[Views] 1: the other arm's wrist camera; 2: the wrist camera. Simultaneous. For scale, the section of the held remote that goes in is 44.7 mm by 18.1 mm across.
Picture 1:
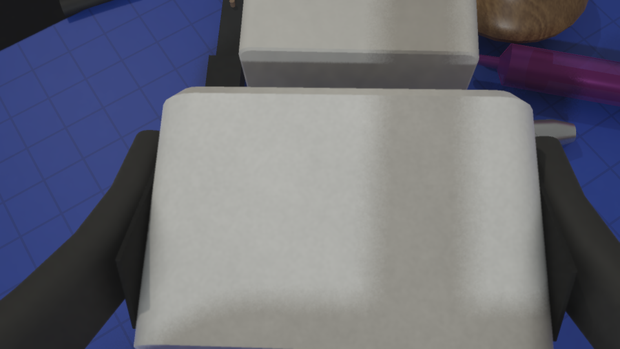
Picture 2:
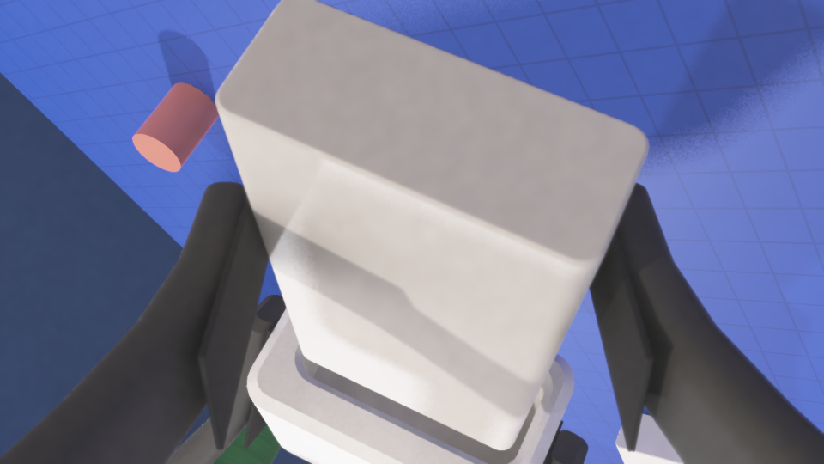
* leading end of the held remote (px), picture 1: (356, 75)
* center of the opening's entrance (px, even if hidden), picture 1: (353, 133)
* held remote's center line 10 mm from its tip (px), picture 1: (357, 31)
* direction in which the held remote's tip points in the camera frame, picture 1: [-0.04, 0.94, -0.35]
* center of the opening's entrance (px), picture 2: (422, 370)
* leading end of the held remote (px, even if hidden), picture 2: (420, 362)
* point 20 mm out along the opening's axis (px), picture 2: (423, 338)
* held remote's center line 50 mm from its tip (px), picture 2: (424, 256)
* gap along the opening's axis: 11.6 mm
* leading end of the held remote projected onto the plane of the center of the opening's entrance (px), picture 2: (420, 379)
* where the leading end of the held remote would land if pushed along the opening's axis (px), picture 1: (356, 129)

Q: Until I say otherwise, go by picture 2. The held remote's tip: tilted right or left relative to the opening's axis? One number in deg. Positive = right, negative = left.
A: -1

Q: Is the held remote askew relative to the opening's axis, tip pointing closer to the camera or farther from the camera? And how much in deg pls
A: 0°

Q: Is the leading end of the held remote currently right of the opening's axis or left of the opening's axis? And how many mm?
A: left, 0.4 mm

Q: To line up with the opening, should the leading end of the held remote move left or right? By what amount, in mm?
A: right, 0.4 mm

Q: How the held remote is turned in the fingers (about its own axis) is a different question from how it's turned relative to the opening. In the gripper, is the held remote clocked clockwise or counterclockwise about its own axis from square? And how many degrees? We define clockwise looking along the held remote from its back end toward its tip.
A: clockwise, 25°

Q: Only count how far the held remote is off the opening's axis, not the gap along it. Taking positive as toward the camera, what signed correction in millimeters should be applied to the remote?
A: -1.9 mm
